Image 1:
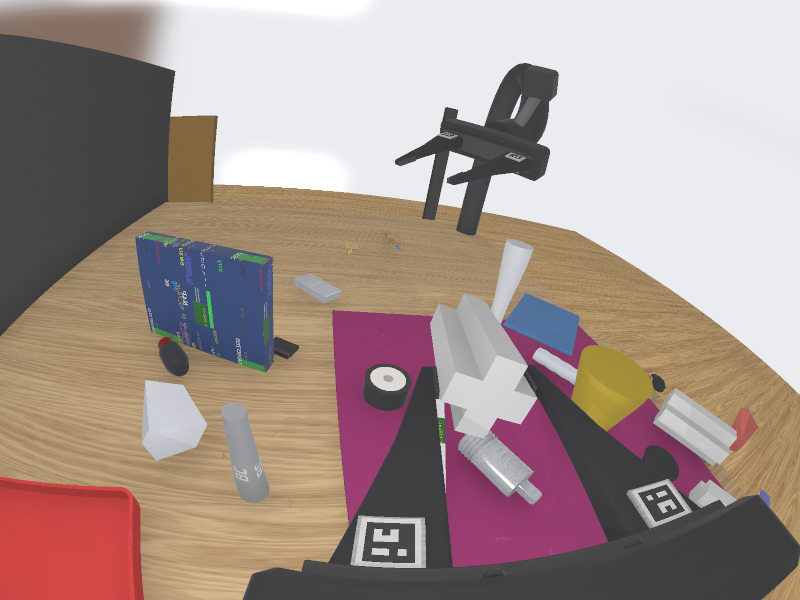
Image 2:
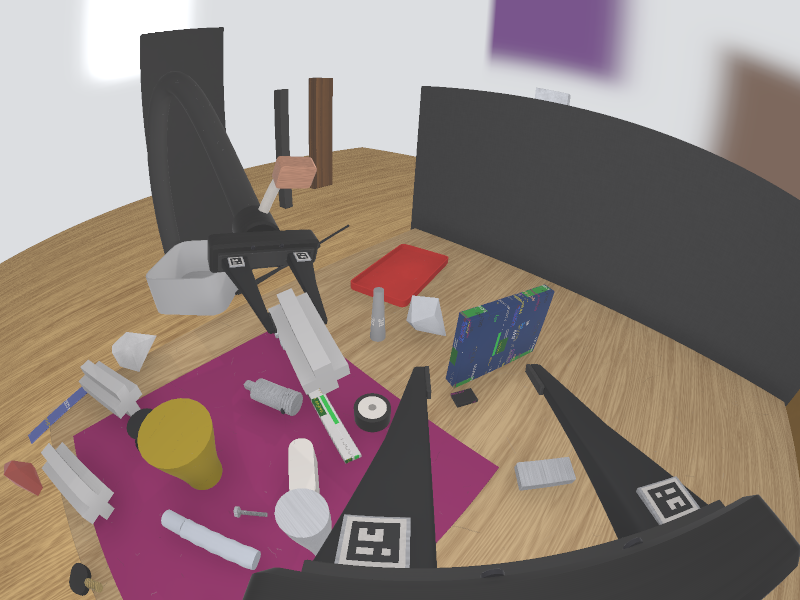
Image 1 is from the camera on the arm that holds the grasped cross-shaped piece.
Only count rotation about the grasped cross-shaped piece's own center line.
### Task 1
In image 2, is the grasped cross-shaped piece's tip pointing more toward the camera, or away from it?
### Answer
toward
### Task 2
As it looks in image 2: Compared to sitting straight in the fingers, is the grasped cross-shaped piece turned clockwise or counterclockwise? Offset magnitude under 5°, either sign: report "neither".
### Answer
counterclockwise
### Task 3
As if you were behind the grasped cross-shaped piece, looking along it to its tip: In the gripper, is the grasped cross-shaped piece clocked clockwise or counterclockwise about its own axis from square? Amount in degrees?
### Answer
21° clockwise
